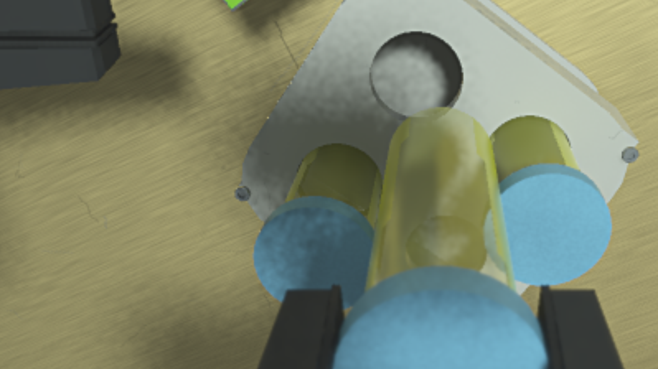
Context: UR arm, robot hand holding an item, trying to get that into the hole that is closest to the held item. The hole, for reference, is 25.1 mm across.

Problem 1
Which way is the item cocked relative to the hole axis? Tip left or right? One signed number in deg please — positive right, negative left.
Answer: 0
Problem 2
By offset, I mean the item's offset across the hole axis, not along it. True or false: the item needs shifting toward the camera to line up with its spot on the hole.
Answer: True
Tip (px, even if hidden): (440,155)
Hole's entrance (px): (416,78)
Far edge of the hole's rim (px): (414,123)
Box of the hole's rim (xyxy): [369, 31, 463, 123]
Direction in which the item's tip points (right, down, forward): [0.00, -0.49, 0.87]
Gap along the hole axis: 32.6 mm
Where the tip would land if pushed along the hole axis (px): (440,110)
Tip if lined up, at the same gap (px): (412,120)
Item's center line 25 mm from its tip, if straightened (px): (440,203)
